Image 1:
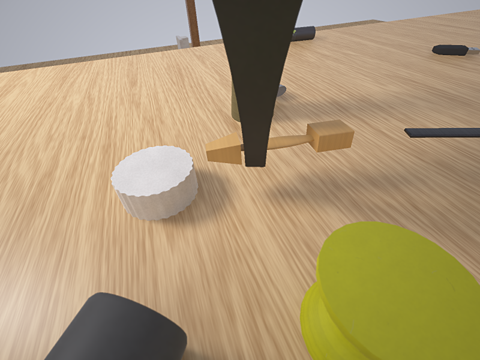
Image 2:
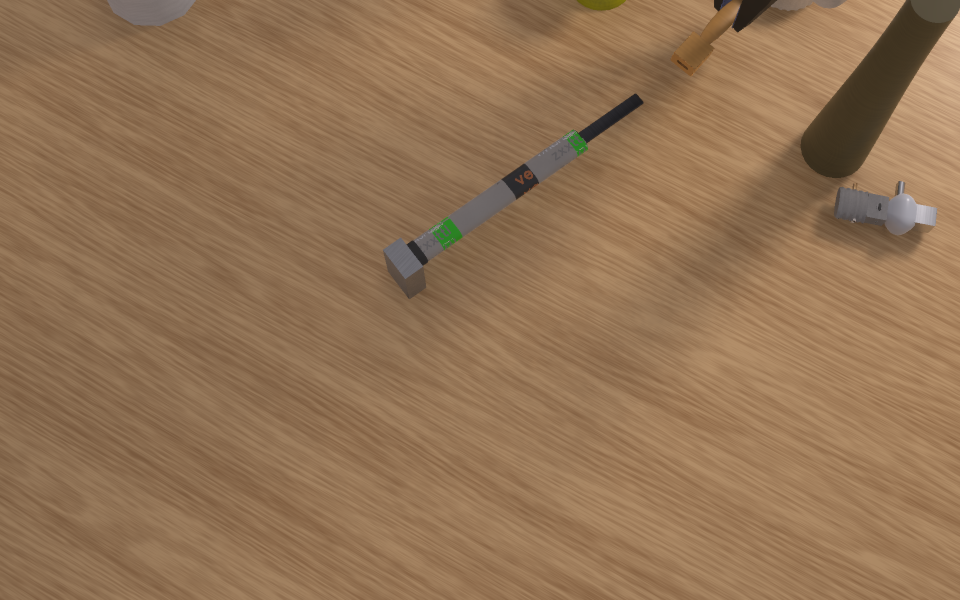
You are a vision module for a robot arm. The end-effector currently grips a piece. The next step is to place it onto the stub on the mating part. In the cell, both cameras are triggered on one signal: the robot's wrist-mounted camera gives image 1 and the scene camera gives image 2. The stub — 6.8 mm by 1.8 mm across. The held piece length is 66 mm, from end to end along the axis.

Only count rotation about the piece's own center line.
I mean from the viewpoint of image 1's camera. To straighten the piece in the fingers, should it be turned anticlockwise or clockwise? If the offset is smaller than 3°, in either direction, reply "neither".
Clockwise
